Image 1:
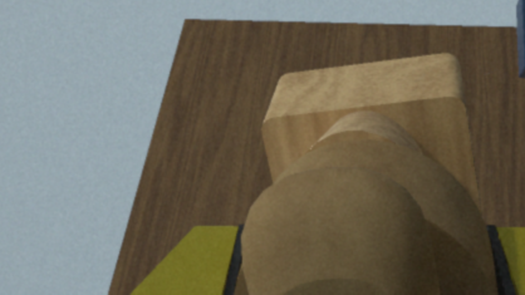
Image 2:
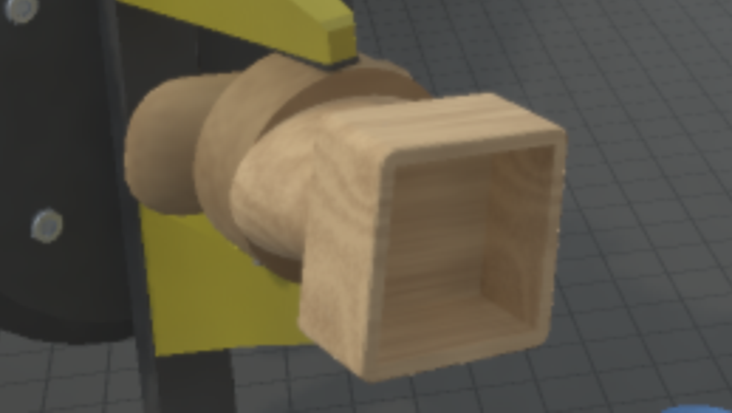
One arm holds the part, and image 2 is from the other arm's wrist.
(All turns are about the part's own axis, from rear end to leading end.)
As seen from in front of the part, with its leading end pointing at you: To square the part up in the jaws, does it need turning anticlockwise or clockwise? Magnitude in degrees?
10° anticlockwise

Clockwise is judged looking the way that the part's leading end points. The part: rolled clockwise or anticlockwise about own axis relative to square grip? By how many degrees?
10° anticlockwise

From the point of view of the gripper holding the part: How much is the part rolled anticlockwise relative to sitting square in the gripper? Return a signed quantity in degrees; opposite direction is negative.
+10

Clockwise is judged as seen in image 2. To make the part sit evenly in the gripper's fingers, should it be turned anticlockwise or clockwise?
anticlockwise
